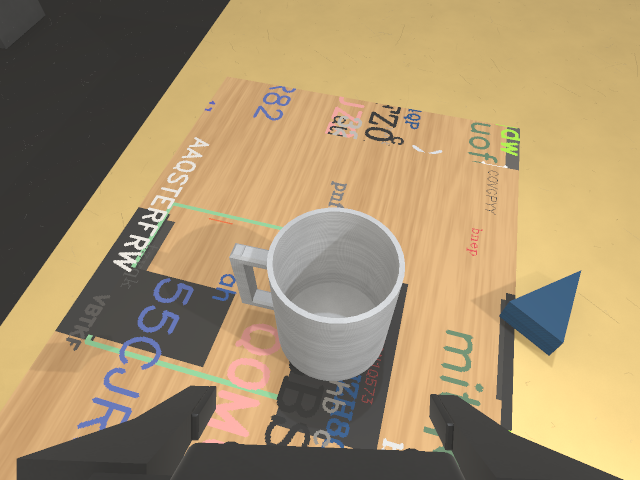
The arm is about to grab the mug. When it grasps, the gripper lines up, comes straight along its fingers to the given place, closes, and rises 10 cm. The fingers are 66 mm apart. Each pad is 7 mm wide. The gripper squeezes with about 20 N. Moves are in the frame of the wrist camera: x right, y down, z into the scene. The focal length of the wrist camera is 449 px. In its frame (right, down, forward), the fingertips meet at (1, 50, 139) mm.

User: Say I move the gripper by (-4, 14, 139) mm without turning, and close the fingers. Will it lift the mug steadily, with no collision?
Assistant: No.

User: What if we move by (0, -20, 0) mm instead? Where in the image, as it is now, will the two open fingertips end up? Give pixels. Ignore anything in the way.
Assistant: (216, 331) and (429, 338)

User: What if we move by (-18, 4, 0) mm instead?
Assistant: (157, 411) and (369, 419)

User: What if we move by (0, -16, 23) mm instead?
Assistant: (231, 329) and (413, 336)
